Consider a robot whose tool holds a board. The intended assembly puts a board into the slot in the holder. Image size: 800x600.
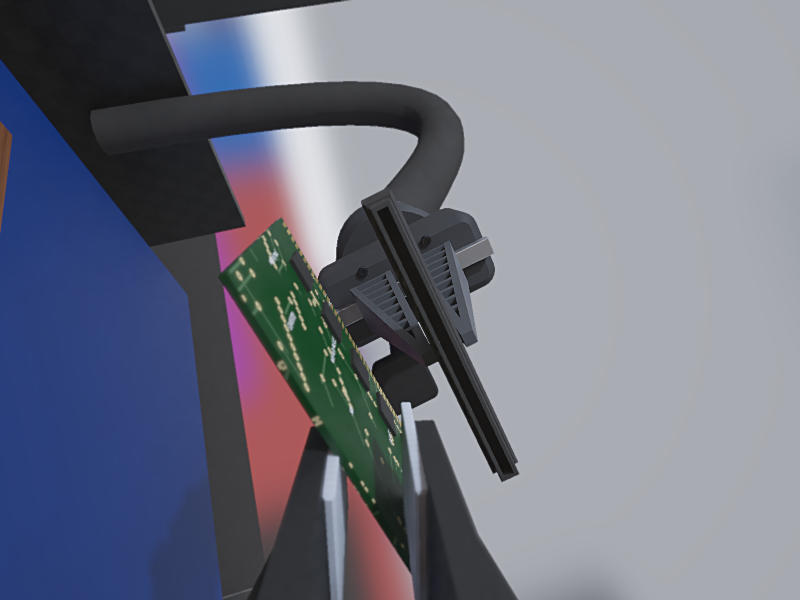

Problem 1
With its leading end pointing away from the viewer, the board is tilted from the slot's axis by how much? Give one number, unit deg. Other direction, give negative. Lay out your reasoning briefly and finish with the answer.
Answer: If it were straight, the board would be seen about 22° from end-on
It's seen about 24° from end-on
Its tail end leans 24 - 22 = 2° away from the viewer, so its leading end points toward the viewer
=> -2

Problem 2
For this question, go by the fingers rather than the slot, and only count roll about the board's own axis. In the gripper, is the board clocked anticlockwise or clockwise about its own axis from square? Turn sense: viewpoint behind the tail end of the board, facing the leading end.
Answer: Anticlockwise

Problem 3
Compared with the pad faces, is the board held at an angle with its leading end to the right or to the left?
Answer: Left

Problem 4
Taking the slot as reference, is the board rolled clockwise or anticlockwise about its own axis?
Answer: Anticlockwise

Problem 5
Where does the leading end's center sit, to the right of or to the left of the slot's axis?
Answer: Left

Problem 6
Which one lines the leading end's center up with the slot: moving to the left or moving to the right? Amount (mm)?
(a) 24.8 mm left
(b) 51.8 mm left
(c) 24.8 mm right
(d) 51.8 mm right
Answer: c
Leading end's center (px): (363, 363)
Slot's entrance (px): (451, 353)
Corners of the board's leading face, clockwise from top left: (280, 227), (286, 224), (431, 475), (427, 478)
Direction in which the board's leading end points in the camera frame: [-0.10, -0.28, 0.95]
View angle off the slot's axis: 23°
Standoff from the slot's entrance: 4.3 mm
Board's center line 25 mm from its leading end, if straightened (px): (364, 404)
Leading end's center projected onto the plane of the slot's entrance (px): (363, 357)
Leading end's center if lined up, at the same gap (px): (453, 358)
